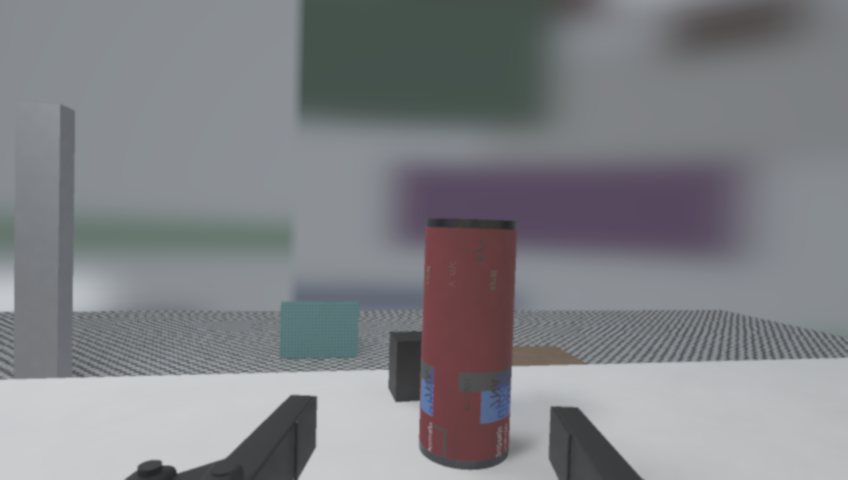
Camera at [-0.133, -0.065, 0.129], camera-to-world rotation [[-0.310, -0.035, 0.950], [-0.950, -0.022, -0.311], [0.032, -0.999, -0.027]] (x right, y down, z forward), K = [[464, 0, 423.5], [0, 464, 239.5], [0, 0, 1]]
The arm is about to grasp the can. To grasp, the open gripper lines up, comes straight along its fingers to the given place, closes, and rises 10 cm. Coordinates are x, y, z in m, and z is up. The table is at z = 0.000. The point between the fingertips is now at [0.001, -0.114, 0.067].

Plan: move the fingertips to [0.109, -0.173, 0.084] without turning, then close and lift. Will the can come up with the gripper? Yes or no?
Yes

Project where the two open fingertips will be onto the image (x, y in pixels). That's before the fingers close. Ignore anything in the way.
[405, 305] and [532, 310]

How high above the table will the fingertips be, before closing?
0.084 m
